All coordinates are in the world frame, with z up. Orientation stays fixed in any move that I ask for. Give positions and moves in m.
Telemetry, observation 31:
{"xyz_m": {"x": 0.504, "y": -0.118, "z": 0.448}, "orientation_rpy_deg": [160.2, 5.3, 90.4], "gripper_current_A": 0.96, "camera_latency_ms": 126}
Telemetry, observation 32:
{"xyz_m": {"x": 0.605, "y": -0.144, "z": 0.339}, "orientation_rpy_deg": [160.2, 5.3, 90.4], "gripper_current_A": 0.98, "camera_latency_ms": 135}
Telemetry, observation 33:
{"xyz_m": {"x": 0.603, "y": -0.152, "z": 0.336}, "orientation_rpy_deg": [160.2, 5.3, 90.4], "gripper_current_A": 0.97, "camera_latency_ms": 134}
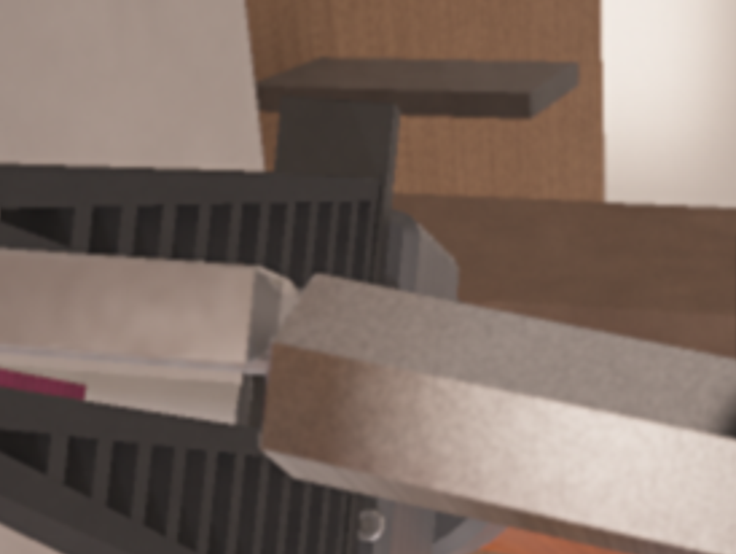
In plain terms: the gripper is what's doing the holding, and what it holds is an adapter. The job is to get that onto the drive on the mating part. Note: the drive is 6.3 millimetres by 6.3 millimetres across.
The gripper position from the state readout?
{"x": 0.603, "y": -0.152, "z": 0.336}

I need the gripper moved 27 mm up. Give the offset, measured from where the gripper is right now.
{"x": 0.000, "y": 0.000, "z": 0.027}

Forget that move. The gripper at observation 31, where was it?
{"x": 0.504, "y": -0.118, "z": 0.448}
